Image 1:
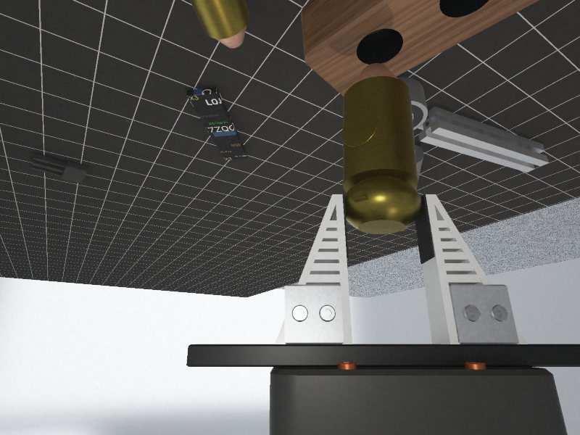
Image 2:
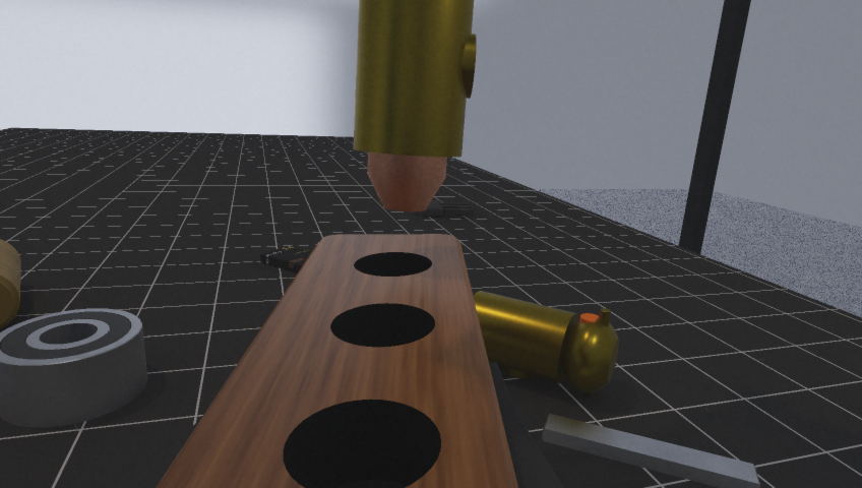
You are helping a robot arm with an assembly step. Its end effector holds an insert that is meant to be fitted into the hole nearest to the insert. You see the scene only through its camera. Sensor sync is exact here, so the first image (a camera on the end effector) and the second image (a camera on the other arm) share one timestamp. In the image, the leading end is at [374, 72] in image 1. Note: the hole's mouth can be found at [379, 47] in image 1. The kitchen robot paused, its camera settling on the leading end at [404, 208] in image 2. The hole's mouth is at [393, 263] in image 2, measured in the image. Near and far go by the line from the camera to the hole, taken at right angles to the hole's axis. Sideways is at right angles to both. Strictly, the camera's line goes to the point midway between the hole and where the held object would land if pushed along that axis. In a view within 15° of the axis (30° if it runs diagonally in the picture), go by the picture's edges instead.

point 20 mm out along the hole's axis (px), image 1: [386, 86]
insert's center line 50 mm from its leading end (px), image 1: [379, 183]
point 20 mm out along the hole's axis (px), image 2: [391, 182]
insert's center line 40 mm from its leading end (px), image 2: [414, 35]
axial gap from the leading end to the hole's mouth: 13.3 mm
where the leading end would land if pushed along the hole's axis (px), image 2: [405, 260]
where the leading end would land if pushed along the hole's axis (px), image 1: [370, 47]
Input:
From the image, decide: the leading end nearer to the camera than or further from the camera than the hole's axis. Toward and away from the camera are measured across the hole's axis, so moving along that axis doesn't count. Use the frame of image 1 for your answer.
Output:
nearer
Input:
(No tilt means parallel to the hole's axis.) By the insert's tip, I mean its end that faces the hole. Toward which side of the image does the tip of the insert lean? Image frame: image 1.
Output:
Right
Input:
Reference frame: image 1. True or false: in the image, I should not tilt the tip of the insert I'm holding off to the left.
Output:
False
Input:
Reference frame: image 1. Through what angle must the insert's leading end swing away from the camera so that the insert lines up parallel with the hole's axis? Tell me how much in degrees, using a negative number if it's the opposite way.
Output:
-2
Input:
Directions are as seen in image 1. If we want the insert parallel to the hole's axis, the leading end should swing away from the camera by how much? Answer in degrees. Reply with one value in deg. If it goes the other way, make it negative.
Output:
-2
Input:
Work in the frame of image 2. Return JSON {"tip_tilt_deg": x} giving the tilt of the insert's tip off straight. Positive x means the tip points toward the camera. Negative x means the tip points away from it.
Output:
{"tip_tilt_deg": 4}
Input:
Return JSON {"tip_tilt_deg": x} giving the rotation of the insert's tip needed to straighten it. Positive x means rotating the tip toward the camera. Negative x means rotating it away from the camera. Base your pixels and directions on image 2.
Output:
{"tip_tilt_deg": -4}
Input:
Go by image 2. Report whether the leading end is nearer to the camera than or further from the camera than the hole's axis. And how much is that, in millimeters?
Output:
further, 2.6 mm
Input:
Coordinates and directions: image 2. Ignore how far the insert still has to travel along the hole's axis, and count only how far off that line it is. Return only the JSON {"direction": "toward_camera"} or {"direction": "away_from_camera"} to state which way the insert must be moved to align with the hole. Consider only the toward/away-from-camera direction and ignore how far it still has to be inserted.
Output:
{"direction": "toward_camera"}
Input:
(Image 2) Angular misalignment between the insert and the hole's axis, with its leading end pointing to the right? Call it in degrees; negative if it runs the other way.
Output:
-4
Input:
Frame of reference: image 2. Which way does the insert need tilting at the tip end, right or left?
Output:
Right
